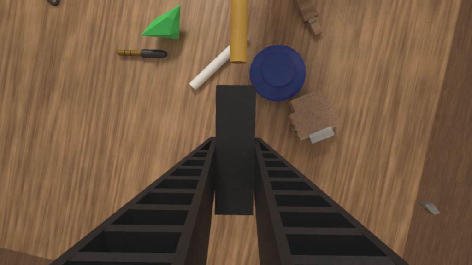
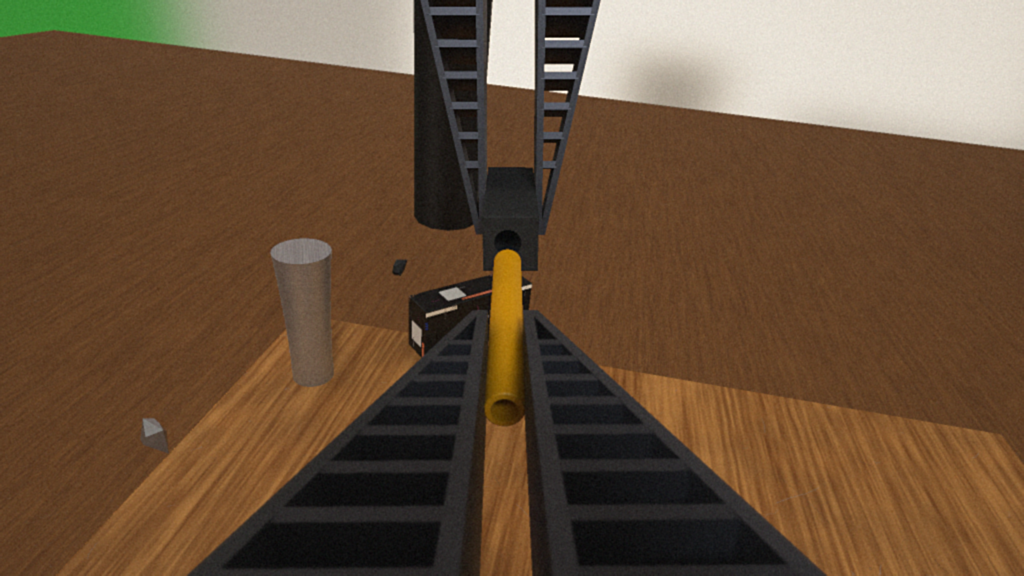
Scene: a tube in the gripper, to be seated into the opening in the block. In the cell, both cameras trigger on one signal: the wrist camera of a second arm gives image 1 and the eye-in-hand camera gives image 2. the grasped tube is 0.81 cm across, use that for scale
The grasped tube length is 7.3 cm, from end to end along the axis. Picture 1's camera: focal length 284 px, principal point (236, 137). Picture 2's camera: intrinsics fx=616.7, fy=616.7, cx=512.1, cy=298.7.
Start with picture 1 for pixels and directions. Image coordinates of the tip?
(238, 62)
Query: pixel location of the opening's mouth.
(237, 86)
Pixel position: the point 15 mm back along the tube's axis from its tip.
(238, 29)
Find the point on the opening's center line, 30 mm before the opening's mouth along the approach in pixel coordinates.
(239, 20)
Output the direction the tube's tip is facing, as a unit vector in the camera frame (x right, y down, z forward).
[-0.02, 1.00, 0.10]
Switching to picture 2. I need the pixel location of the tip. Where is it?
(507, 262)
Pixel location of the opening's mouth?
(507, 242)
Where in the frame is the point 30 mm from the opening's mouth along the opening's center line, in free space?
(507, 283)
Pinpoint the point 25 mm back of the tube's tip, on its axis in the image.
(506, 299)
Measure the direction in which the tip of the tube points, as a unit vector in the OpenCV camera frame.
[0.00, -0.45, 0.89]
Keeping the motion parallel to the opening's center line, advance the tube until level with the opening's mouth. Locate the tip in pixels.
(507, 248)
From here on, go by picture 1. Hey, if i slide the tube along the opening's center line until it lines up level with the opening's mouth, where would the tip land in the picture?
(237, 86)
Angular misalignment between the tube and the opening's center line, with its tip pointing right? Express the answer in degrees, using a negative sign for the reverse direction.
0
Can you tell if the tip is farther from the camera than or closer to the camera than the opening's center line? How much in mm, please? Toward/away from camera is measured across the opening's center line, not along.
1.7 mm farther
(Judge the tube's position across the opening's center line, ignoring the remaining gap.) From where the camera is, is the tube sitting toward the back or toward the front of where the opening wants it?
back
